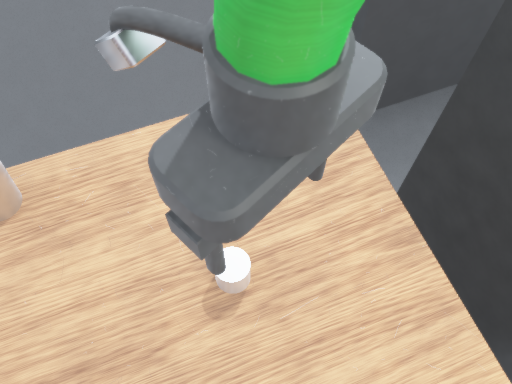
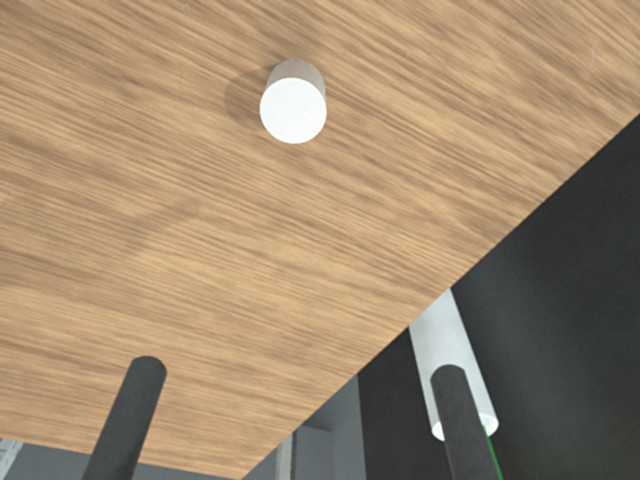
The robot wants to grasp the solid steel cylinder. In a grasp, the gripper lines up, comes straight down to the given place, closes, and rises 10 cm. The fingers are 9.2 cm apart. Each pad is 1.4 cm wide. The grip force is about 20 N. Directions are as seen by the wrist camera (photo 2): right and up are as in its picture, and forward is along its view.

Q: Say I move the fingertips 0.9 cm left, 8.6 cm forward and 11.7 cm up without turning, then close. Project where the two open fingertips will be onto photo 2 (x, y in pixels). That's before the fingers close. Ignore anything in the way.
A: (212, 111) and (371, 120)

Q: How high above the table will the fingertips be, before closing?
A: 4.3 cm

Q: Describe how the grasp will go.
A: The fingers miss it, and close on air.
